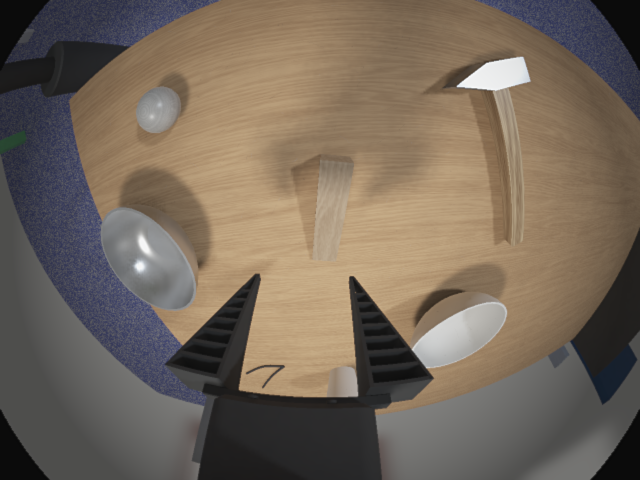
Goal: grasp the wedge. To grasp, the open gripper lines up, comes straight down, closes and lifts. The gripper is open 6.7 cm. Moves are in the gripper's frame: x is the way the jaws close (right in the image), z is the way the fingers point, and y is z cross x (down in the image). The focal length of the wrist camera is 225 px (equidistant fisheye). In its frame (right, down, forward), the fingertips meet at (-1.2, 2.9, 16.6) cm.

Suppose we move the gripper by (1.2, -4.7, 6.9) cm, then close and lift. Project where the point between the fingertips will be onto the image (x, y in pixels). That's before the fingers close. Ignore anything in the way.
(321, 187)

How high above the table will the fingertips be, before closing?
1.3 cm

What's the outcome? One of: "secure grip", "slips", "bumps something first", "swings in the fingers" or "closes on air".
secure grip

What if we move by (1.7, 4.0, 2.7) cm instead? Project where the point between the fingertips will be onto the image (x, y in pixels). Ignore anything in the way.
(324, 290)

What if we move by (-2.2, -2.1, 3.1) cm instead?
(279, 232)

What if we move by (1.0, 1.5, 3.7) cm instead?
(317, 264)

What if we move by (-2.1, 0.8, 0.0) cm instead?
(278, 285)

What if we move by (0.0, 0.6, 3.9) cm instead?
(307, 254)

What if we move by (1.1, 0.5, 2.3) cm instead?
(319, 265)

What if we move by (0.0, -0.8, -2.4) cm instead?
(301, 294)
